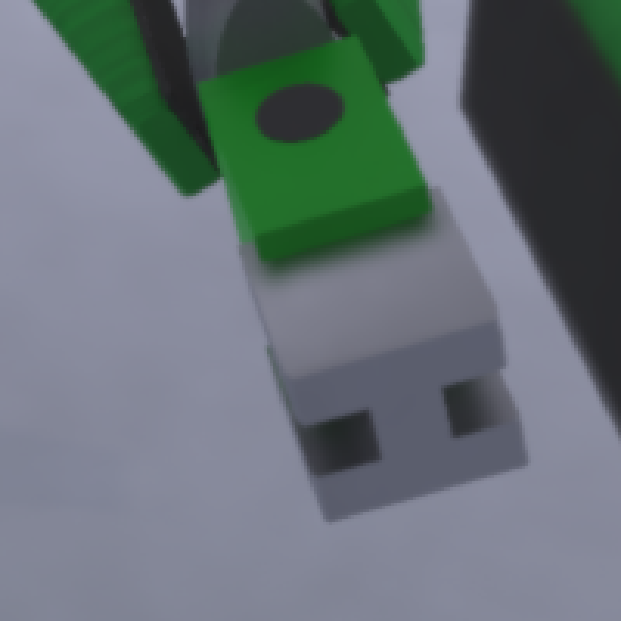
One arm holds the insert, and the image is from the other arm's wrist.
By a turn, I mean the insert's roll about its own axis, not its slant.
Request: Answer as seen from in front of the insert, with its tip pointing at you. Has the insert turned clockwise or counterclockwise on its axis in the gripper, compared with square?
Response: Clockwise
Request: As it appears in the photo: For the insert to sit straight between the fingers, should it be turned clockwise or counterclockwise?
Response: Counterclockwise
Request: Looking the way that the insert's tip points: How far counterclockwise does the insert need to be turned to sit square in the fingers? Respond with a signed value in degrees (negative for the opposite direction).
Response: -17
